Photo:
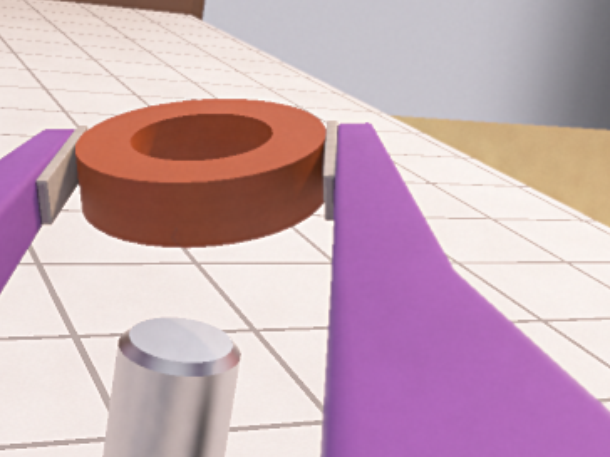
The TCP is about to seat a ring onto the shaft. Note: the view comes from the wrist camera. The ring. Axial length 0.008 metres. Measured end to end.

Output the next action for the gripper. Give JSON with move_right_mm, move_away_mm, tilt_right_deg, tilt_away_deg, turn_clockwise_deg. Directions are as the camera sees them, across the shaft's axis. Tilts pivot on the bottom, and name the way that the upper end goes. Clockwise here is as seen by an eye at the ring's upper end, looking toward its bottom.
{"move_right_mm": -0.5, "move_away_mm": -4.0, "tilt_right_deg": 12, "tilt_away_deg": 6, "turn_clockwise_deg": 0}
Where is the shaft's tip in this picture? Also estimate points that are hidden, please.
[181, 338]
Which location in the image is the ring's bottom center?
[206, 196]
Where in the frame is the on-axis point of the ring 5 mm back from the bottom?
[203, 160]
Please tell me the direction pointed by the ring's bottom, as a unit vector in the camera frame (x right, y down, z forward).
[0.04, 0.95, 0.31]
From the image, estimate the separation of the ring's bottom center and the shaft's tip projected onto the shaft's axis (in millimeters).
18.7 mm
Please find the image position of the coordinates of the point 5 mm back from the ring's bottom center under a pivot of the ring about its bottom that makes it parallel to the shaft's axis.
[211, 159]
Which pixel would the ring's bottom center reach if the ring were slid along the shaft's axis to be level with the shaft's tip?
[186, 326]
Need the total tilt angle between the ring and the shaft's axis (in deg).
13°
